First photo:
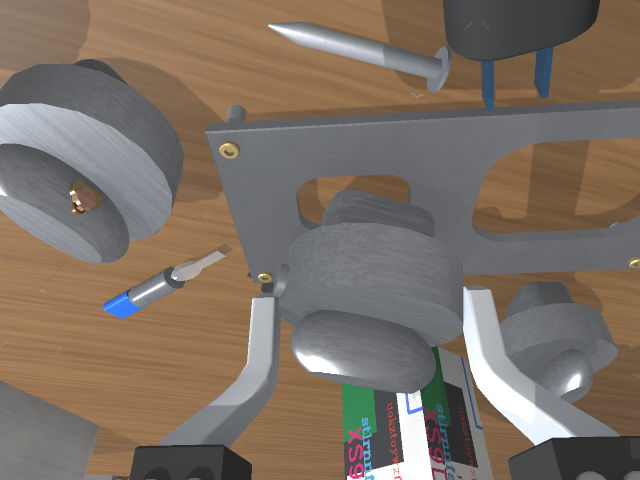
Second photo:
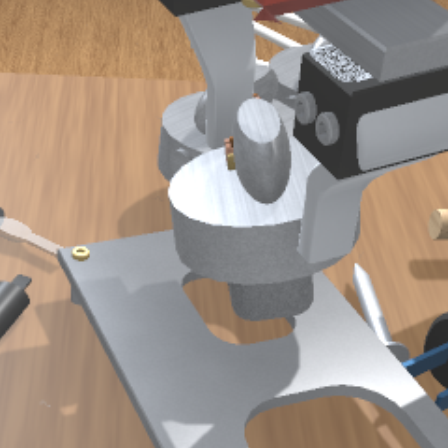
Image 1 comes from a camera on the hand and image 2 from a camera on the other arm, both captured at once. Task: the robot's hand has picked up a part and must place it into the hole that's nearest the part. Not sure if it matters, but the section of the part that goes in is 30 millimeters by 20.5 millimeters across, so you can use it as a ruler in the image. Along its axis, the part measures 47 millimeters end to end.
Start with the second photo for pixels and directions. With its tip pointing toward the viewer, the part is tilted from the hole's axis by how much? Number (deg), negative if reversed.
2

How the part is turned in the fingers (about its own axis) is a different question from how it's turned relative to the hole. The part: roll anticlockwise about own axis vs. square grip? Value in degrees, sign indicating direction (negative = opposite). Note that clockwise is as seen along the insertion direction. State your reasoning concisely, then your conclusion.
Across its tip, its midline runs from (231, 293) to (305, 282)
Square in the fingers, that would run from (234, 299) to (301, 276)
So it's rolled about 19° clockwise
Final answer: -19

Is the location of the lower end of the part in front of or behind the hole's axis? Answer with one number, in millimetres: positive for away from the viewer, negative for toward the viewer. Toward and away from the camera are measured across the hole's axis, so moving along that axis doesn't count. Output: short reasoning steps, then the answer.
The second photo: tip at (268, 288), hole at (237, 301)
The first photo: tip at (377, 216), hole at (353, 205)
Let g be the gap along the axis, d the offset away from the second photo's camera, and s the offset to the right in the second photo
s ≈ 7.3 mm
In the second photo it looks 4.9 mm out along the axis: 0.8 g + 0.61 d - 0.01 s = 4.9
In the first photo it looks 3.4 mm out along the axis: 0.73 g - 0.4 d - 0.56 s = 3.4
Solving: g = 8.6 mm, d = -3.1 mm
Final answer: -3.1

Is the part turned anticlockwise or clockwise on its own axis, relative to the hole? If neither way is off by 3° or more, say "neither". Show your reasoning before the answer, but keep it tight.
Across its tip, its midline runs from (231, 293) to (305, 282)
Matched to the hole, that would run from (234, 299) to (301, 276)
So it's rolled about 20° clockwise
Final answer: Clockwise

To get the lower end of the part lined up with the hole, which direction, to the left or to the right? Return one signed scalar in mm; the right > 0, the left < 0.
-7.3

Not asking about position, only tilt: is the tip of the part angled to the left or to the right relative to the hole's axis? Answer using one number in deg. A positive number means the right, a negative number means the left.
13

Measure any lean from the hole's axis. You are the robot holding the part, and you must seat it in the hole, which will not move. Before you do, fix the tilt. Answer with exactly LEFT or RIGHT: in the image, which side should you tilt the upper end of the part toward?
RIGHT
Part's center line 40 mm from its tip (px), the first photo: (364, 355)
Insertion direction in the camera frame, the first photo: [0.00, -0.78, 0.63]
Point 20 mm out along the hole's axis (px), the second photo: (249, 241)
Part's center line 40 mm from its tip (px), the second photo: (260, 146)
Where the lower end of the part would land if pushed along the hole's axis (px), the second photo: (262, 313)
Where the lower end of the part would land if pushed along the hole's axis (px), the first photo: (375, 194)

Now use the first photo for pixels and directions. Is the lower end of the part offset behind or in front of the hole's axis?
In front

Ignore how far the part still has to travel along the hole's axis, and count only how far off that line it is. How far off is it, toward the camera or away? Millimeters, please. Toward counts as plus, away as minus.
+3.9 mm

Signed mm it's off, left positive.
-6.8 mm

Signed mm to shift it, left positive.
6.8 mm
